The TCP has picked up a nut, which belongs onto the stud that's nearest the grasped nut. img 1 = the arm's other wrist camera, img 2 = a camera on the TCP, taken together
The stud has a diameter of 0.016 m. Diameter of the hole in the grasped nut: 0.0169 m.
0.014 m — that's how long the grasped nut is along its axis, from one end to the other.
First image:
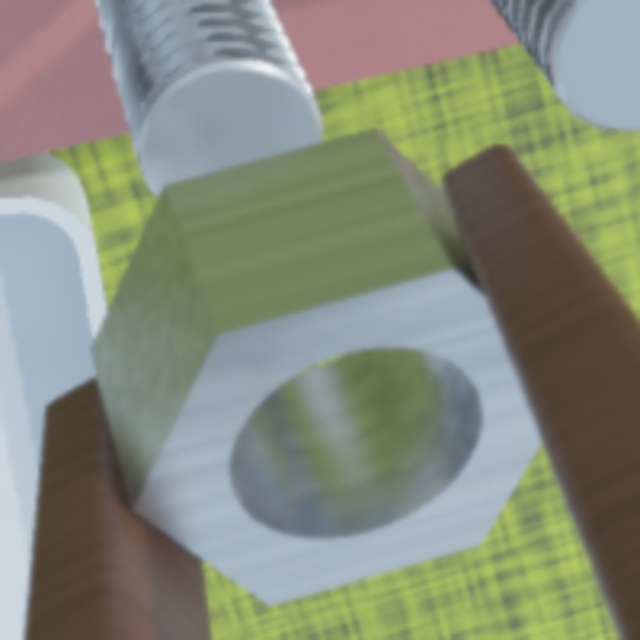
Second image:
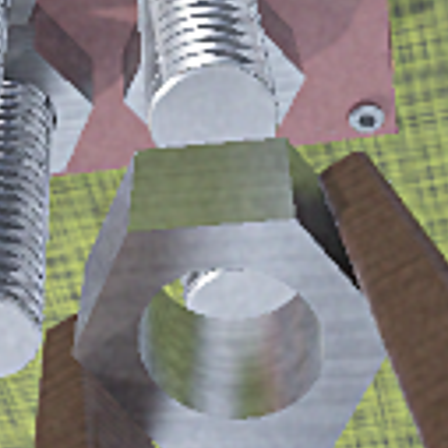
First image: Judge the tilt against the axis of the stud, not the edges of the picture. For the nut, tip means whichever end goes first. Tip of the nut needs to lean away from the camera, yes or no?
Yes

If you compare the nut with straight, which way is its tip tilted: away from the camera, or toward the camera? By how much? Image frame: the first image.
Toward the camera, 9.0 degrees

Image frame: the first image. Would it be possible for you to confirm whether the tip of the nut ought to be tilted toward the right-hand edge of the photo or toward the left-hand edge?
It ought to be tilted toward the right-hand edge.
